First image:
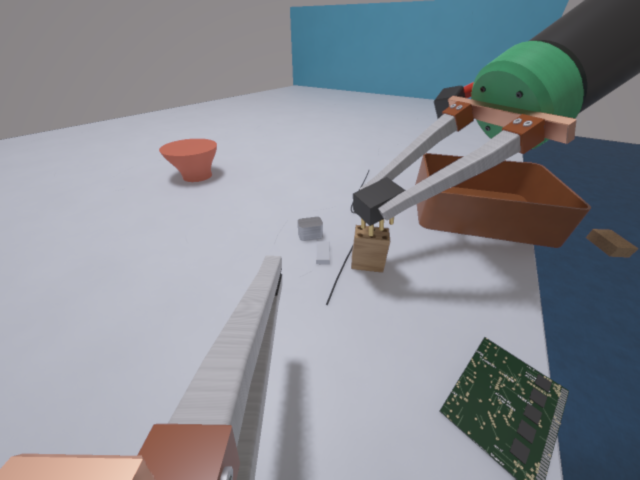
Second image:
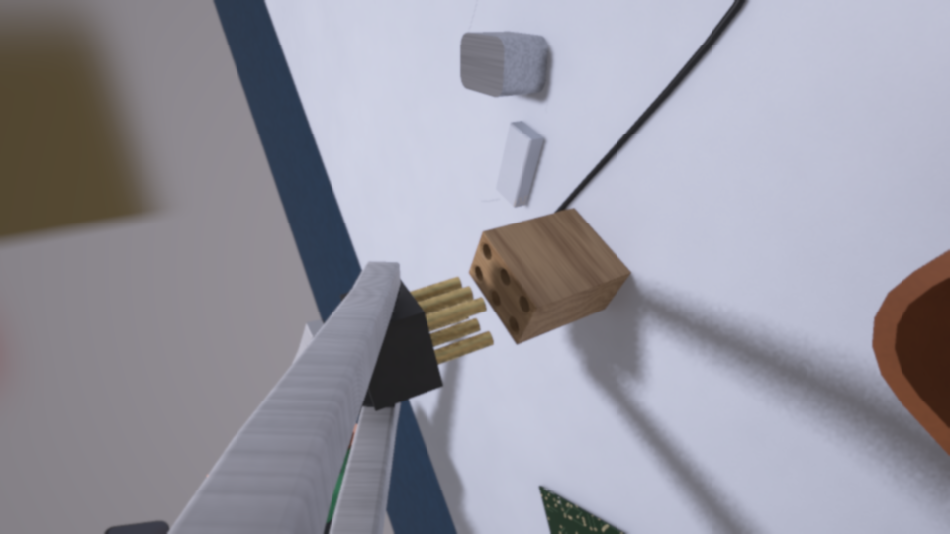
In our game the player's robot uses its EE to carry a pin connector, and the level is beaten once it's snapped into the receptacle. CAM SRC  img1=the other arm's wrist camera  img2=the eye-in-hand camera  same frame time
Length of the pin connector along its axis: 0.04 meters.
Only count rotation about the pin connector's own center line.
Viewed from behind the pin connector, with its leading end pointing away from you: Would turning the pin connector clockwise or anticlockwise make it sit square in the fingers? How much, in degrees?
12° clockwise
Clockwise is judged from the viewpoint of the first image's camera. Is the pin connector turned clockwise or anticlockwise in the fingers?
Anticlockwise
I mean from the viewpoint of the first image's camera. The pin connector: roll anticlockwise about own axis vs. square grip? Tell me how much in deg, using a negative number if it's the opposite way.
12
